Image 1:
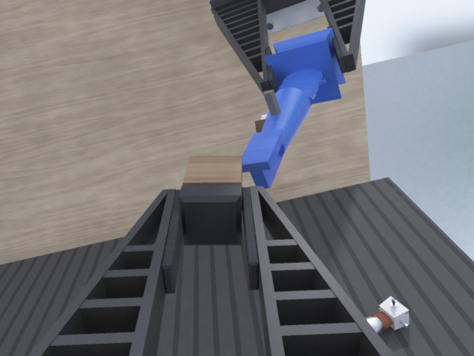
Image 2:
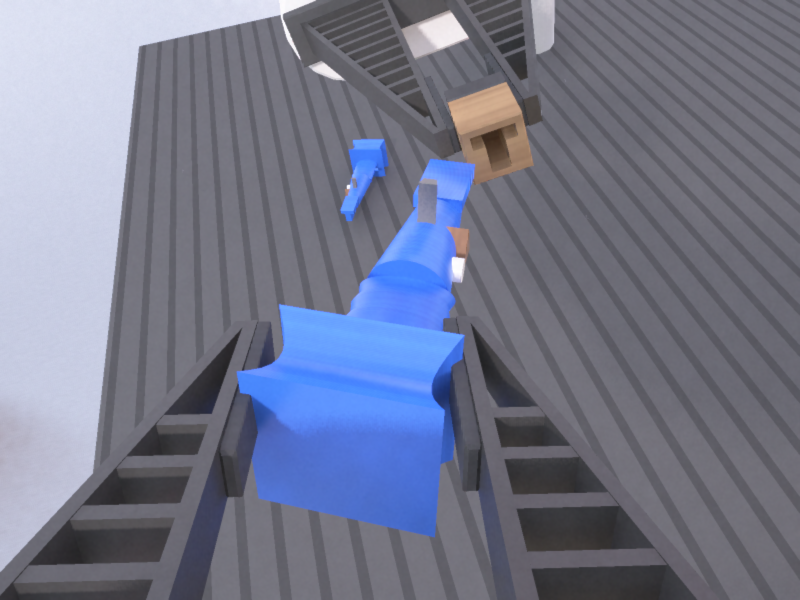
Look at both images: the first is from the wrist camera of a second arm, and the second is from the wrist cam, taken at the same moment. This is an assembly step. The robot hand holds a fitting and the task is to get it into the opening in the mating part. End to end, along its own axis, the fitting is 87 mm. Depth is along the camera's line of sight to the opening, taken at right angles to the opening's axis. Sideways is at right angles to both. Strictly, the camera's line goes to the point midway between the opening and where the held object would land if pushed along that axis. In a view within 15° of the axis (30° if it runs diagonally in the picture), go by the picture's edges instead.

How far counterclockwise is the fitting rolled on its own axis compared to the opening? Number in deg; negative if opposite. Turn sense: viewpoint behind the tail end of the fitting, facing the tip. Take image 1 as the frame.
-19
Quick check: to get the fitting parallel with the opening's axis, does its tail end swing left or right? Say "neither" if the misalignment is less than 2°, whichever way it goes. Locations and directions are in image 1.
Left
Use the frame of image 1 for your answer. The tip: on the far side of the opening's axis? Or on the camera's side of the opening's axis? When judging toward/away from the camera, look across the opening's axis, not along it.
Far side
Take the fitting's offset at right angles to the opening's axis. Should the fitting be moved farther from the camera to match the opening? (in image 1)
No
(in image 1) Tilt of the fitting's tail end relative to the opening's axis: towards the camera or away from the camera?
Towards
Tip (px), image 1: x=258, y=176
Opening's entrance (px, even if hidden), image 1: x=217, y=177
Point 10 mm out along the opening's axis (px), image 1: x=219, y=163
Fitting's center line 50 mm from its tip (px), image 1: x=292, y=100
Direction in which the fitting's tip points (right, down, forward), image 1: [-0.31, 0.61, -0.73]
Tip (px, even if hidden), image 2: x=451, y=180
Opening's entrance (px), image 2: x=497, y=150
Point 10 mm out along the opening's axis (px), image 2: x=506, y=172
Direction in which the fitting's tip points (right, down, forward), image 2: [0.24, -0.58, 0.78]
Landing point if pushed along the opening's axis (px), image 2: x=449, y=172
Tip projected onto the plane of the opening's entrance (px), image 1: x=258, y=182
